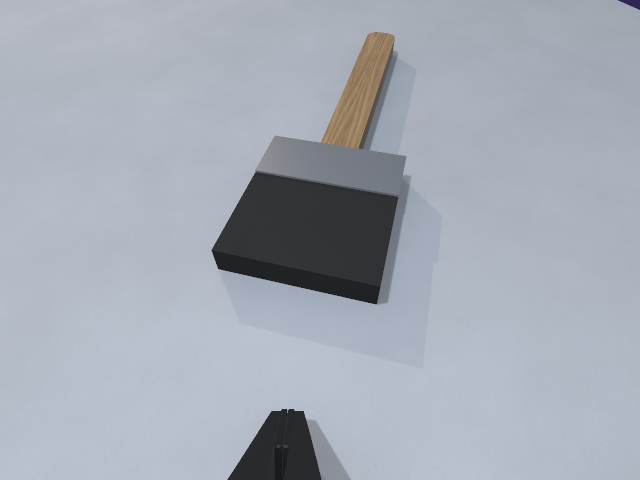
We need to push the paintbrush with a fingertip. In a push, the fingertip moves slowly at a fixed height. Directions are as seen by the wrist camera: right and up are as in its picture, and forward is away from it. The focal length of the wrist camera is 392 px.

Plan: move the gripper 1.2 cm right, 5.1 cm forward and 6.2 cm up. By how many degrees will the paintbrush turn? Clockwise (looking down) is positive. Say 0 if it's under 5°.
0
